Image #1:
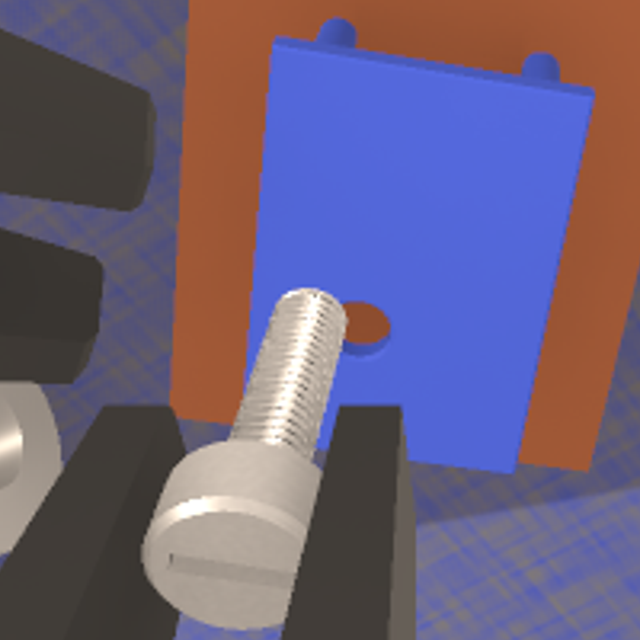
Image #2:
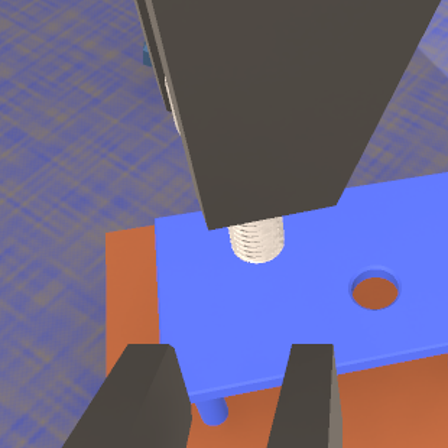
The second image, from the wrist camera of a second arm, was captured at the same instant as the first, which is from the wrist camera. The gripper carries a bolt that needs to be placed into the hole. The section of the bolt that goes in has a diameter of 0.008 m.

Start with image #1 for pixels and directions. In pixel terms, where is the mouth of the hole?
(357, 331)
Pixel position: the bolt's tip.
(310, 317)
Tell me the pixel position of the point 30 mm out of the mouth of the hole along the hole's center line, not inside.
(323, 486)
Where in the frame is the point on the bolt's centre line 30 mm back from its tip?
(248, 520)
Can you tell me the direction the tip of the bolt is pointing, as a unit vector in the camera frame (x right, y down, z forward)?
[0.00, -0.51, 0.86]
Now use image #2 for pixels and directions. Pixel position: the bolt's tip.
(258, 242)
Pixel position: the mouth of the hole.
(375, 287)
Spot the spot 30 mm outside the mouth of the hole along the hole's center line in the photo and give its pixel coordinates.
(370, 181)
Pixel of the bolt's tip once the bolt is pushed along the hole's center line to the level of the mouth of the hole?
(277, 324)
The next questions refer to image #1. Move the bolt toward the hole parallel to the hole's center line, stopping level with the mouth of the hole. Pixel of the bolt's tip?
(342, 207)
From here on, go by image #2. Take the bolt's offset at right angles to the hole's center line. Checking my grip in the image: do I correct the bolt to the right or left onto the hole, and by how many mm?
Right, 18 mm
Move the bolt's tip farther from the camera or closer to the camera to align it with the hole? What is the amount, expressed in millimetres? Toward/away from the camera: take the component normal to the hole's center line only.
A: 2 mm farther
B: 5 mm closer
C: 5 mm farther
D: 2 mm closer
C
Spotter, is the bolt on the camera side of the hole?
Yes
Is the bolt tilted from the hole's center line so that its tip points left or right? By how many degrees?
left, 2 degrees
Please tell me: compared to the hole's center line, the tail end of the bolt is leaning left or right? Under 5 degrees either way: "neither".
neither
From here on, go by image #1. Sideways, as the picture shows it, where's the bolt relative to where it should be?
Too far left
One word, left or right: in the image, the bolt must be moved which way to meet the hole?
right
